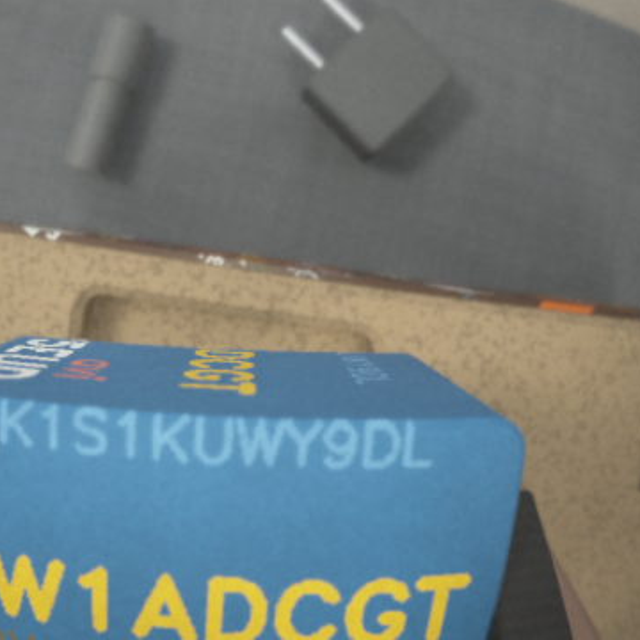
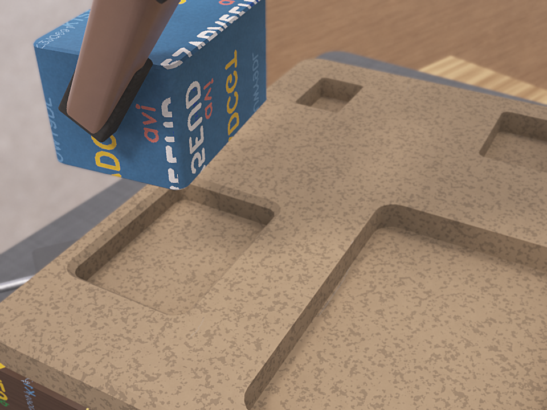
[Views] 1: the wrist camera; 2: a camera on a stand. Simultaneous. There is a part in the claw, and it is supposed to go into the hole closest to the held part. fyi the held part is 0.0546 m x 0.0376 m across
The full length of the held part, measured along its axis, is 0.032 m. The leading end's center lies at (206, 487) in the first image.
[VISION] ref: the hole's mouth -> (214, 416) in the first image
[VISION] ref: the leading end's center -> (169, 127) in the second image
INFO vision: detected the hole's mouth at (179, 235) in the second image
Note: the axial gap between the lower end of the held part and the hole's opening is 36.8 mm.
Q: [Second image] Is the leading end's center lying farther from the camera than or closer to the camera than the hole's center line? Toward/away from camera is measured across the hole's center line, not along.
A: farther
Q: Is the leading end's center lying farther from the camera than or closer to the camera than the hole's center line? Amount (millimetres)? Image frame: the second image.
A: farther, 1 mm
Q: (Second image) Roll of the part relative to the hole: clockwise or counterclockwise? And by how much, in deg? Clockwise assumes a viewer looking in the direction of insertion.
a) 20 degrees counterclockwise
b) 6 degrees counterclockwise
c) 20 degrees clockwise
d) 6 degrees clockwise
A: b
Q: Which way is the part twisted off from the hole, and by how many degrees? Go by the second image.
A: Counterclockwise, 6°
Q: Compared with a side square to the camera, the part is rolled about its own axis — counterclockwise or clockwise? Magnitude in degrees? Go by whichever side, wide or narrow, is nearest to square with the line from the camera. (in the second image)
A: clockwise, 32 degrees
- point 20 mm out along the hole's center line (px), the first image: (207, 450)
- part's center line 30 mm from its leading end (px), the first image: (181, 611)
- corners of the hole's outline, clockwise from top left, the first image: (83, 291), (379, 335), (340, 527), (60, 480)
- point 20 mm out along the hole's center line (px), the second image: (174, 181)
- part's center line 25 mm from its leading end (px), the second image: (160, 41)
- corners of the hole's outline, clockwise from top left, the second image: (68, 268), (179, 175), (278, 206), (180, 313)
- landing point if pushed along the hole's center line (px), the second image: (179, 233)
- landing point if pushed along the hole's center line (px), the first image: (220, 414)
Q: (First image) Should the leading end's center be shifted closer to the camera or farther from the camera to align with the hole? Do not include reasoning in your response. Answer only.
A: farther
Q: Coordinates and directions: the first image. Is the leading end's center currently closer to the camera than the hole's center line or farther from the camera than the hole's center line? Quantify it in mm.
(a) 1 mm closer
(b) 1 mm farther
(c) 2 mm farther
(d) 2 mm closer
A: a
